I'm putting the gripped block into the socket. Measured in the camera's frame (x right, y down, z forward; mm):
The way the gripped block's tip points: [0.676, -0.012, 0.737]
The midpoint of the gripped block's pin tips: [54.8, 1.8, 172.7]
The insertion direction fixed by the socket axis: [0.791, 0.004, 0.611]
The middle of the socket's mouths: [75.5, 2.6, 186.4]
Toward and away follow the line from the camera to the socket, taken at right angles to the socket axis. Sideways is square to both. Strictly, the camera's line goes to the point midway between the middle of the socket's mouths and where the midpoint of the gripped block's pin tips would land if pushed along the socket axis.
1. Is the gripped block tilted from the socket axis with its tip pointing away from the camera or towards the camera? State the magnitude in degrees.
away, 9.8°
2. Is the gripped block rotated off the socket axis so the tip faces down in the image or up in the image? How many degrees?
up, 1.1°
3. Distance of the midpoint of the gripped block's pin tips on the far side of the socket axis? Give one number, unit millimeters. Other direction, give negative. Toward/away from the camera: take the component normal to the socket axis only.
1.8
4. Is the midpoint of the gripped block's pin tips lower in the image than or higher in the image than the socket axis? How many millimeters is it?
higher, 0.7 mm
